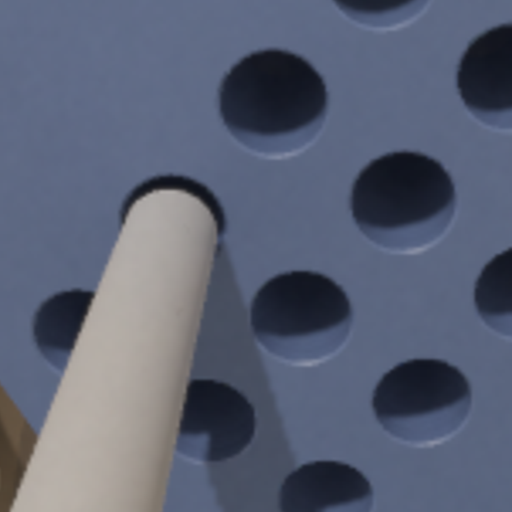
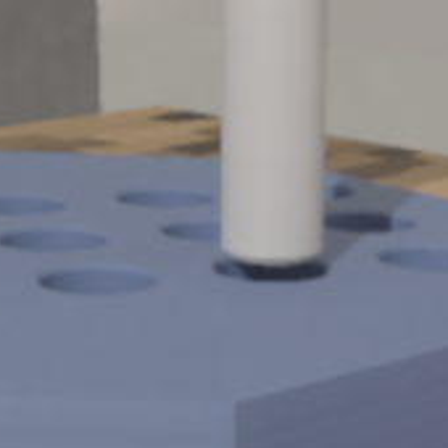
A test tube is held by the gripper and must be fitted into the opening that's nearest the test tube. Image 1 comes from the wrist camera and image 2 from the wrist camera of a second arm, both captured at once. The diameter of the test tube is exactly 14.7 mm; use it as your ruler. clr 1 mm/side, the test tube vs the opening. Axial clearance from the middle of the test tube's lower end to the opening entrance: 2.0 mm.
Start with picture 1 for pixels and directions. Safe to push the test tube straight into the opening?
Yes. It's lined up and straight, so slide it straight in.
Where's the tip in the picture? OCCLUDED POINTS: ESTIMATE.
x=171, y=231
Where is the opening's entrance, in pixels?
x=173, y=226
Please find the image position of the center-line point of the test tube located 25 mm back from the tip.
x=150, y=299
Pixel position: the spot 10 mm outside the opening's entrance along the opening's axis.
x=165, y=250
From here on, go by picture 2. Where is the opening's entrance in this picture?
x=271, y=267
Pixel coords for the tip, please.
x=271, y=253
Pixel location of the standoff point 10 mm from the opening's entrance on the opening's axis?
x=272, y=199
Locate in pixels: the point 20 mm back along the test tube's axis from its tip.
x=273, y=113
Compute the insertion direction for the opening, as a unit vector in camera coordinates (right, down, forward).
[-0.04, 0.91, 0.42]
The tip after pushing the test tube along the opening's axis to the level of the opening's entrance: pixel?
x=271, y=267
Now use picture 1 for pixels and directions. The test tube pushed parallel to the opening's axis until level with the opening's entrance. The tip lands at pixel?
x=173, y=226
